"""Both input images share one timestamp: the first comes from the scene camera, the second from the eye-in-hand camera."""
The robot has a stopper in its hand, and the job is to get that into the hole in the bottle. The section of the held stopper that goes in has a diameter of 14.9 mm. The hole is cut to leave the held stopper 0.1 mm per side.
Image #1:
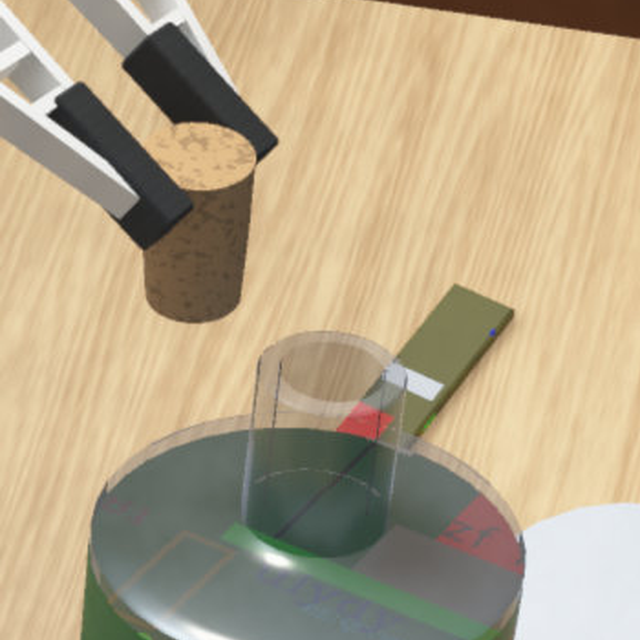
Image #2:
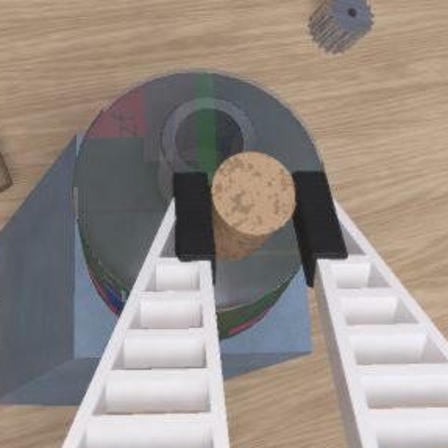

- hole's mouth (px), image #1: [332, 371]
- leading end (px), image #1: [193, 294]
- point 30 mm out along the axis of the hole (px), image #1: [355, 193]
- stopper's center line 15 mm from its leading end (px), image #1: [196, 210]
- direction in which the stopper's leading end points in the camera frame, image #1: [-0.16, 0.79, 0.60]
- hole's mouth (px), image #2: [209, 139]
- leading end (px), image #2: [228, 229]
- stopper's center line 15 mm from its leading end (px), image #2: [243, 207]
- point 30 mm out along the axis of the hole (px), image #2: [220, 83]
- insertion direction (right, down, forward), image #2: [-0.05, 0.39, 0.92]
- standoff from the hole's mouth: 5.6 mm
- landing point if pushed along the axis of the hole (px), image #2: [226, 236]
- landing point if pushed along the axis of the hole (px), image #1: [189, 326]
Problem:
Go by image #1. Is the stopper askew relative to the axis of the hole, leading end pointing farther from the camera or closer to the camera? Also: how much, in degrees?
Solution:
5 degrees farther
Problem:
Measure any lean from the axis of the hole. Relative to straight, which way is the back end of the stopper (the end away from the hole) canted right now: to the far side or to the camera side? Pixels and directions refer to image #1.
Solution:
Camera side
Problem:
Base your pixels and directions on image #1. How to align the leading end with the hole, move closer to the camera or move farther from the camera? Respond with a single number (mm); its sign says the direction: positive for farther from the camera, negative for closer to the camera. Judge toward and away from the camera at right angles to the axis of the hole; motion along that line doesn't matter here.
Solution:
-7.6
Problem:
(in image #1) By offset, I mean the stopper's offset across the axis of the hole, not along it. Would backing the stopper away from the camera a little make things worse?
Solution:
Yes
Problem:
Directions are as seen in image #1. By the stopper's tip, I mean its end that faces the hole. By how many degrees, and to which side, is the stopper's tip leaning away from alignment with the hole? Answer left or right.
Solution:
3 degrees, right
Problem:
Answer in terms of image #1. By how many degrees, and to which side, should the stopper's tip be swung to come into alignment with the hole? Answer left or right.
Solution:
3 degrees, left
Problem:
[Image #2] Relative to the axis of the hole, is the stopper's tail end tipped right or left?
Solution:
right
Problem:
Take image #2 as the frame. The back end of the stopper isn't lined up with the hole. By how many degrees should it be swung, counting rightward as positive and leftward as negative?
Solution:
-6°
